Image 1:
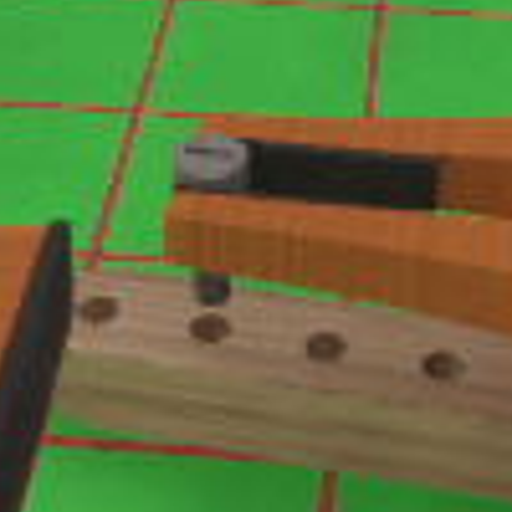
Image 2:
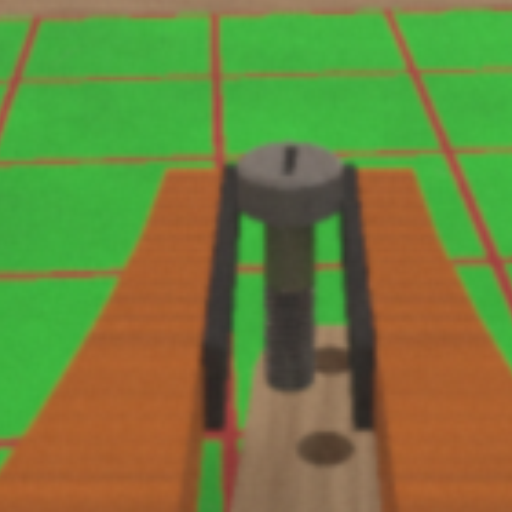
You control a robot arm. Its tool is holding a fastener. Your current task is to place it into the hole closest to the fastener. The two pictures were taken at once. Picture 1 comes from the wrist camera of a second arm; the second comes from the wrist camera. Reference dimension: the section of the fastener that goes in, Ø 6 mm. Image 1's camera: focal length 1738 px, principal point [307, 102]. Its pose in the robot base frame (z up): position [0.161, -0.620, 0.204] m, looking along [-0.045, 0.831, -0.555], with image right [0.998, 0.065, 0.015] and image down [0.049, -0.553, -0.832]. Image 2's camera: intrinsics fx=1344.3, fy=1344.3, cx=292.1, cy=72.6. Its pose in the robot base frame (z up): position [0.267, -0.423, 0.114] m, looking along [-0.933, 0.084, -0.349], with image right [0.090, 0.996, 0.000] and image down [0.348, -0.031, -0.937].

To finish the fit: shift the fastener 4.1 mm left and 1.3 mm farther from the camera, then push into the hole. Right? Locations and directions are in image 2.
Not yet. That move goes the wrong way. Shift the fastener 4.1 mm right and 1.3 mm farther from the camera. Then guide it straight in.
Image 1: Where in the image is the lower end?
[211, 296]
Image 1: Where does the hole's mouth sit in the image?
[210, 328]
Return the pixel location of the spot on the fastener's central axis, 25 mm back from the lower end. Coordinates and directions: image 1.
[209, 167]
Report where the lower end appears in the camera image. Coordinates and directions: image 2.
[289, 379]
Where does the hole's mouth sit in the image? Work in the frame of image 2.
[324, 448]
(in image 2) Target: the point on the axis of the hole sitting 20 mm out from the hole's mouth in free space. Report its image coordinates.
[326, 300]
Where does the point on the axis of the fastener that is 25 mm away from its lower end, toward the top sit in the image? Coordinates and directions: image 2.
[289, 182]
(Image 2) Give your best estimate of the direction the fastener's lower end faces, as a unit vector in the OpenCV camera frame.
[0.00, 0.94, 0.35]
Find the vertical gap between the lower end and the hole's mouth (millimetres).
10.3 mm
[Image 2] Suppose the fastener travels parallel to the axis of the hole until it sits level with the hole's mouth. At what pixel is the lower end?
[289, 455]
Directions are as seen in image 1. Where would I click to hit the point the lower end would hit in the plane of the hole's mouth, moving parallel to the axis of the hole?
[212, 346]
